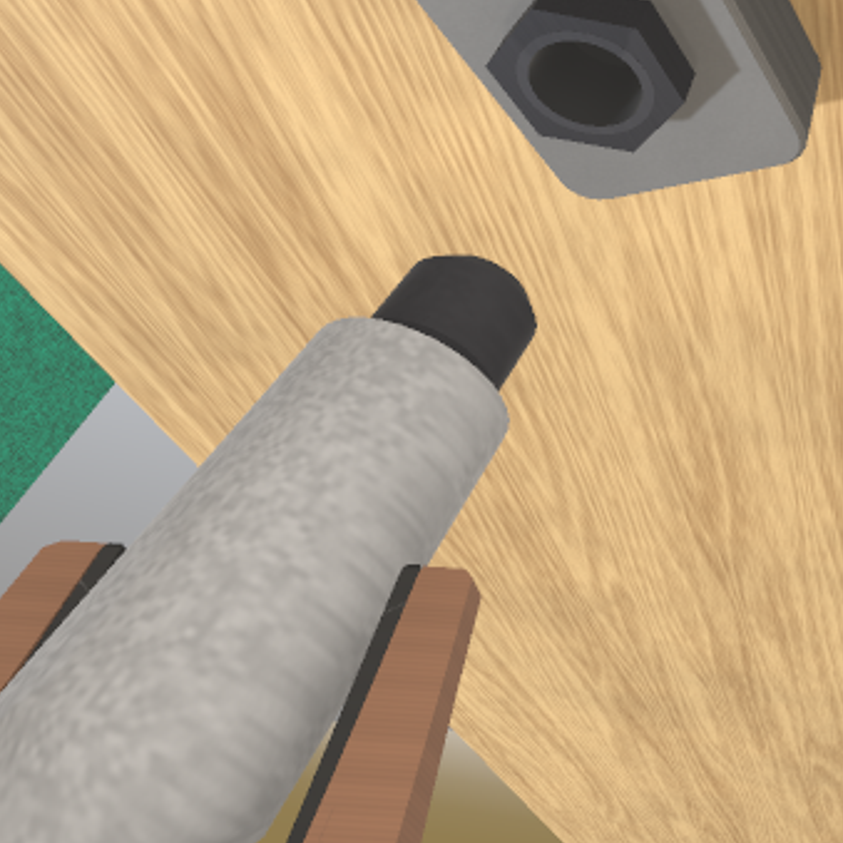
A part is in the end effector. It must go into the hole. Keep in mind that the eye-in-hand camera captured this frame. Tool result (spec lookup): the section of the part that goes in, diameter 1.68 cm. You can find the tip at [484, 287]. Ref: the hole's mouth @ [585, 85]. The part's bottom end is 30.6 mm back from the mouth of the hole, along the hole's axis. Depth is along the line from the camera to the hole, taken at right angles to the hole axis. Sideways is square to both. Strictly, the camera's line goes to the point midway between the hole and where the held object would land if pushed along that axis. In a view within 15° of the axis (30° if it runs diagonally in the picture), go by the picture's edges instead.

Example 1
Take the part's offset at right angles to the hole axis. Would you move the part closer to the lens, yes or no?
Yes
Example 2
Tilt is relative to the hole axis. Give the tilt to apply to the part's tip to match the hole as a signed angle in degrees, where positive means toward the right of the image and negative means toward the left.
-8.8°
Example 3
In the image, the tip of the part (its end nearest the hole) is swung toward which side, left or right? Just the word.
right
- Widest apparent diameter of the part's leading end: 96 px
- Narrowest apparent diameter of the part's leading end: 52 px
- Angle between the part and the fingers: 11.0°
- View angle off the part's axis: 60.7°
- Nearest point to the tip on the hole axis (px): [497, 256]
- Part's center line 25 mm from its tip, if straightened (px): [378, 496]
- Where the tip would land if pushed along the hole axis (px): [572, 115]
